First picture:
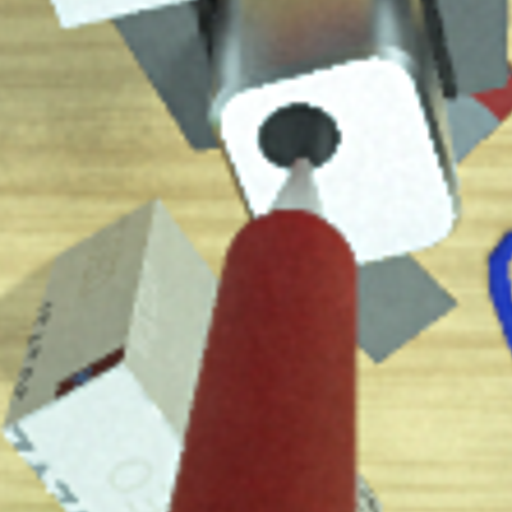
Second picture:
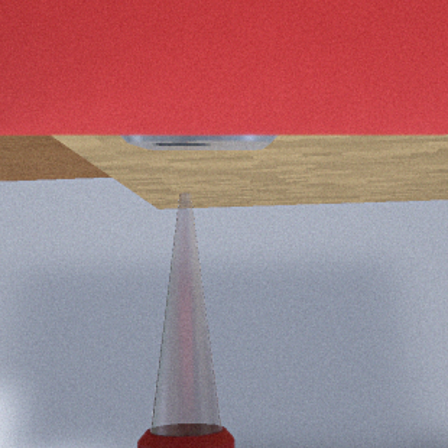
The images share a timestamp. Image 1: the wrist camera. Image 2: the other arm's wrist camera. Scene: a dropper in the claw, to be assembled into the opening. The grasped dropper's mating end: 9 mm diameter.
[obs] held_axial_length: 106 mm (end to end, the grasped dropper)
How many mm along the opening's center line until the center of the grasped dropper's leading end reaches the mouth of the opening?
7.9 mm

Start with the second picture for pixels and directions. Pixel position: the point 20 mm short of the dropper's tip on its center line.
(185, 339)

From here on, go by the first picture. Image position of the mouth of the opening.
(298, 137)

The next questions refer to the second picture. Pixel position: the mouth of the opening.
(181, 144)

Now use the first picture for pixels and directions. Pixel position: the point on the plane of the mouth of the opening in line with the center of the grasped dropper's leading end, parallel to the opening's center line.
(300, 123)

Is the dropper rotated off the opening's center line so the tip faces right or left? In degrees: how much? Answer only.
right, 3 deg

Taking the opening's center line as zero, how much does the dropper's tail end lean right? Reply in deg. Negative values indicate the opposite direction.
-3

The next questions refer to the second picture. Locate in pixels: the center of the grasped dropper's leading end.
(185, 194)

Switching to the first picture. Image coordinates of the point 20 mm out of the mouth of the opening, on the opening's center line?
(302, 251)

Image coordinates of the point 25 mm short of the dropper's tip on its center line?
(293, 248)

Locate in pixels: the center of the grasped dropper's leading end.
(302, 165)

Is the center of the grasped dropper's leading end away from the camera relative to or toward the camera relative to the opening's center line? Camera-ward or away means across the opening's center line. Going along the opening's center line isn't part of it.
toward

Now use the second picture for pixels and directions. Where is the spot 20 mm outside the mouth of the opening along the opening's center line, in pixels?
(180, 274)

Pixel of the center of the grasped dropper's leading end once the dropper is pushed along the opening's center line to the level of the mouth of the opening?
(185, 143)

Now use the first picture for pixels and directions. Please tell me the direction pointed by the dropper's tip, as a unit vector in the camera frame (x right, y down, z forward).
[0.10, -0.25, 0.96]

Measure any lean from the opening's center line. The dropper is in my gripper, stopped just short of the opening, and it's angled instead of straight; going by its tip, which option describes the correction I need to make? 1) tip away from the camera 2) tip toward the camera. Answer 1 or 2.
2

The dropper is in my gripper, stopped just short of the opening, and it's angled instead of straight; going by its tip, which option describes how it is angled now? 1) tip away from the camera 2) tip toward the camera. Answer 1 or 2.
1

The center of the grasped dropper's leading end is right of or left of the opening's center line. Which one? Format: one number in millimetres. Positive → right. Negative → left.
+0.3

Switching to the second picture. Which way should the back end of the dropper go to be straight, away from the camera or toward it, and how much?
Away from the camera, 19 degrees.

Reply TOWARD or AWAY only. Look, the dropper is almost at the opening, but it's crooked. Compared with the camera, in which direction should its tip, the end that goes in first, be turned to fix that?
TOWARD
